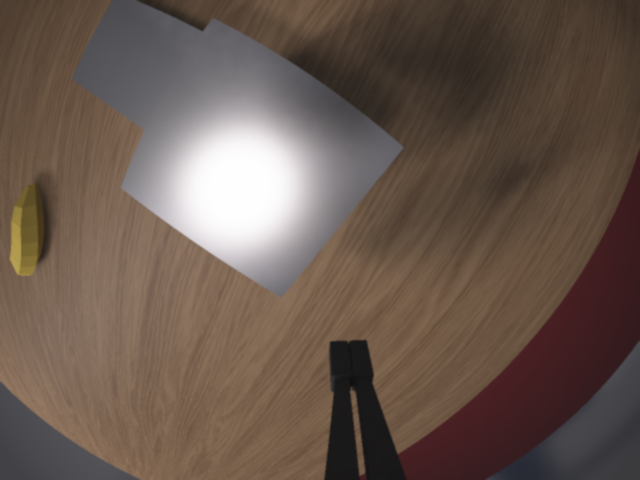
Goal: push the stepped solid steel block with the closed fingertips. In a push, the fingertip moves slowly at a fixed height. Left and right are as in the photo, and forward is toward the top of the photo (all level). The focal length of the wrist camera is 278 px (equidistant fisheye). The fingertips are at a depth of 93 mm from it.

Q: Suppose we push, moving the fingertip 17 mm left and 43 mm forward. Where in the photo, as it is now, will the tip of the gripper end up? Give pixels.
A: (292, 234)

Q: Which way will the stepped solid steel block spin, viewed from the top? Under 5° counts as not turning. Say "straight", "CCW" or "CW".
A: straight
